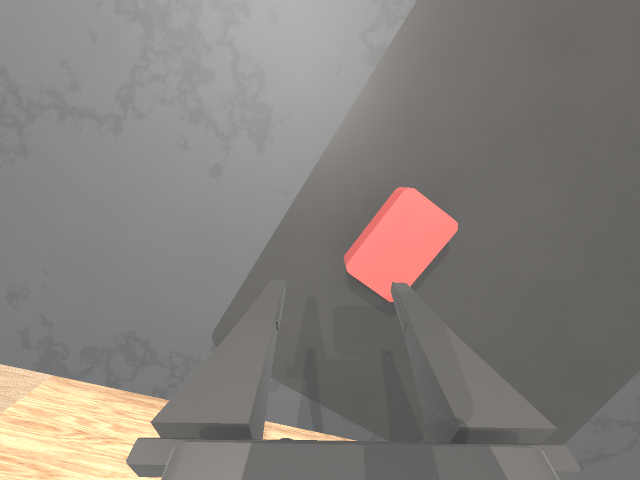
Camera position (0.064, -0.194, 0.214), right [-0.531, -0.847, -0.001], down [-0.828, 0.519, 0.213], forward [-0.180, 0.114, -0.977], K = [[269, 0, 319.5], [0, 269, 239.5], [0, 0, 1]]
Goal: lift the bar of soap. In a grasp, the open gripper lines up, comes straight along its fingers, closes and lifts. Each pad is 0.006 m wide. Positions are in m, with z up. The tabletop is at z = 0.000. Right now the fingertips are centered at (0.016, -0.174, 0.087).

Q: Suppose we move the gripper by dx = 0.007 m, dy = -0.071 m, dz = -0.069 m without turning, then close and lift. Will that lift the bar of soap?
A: No
